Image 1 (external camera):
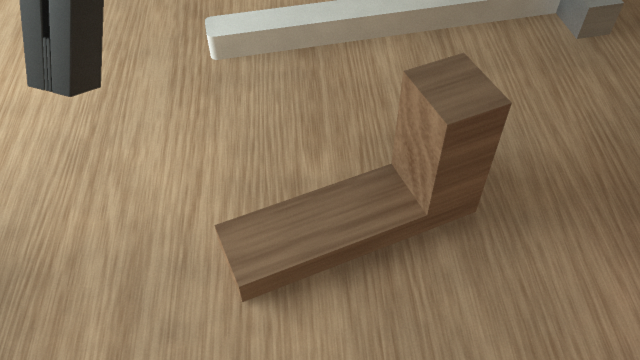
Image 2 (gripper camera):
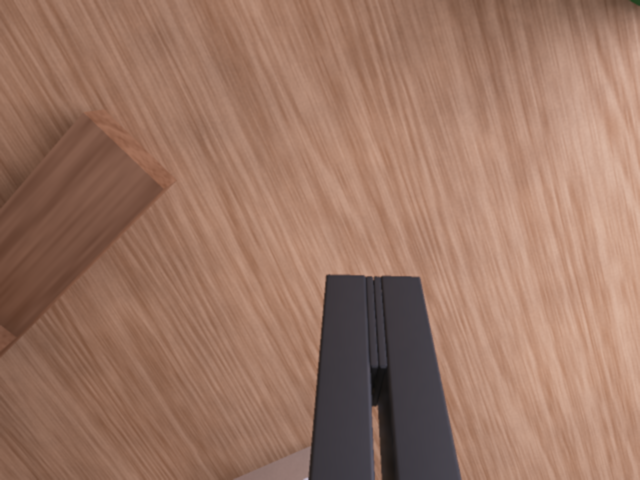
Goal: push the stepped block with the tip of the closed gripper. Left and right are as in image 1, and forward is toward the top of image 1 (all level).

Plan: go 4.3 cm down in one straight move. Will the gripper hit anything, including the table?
No
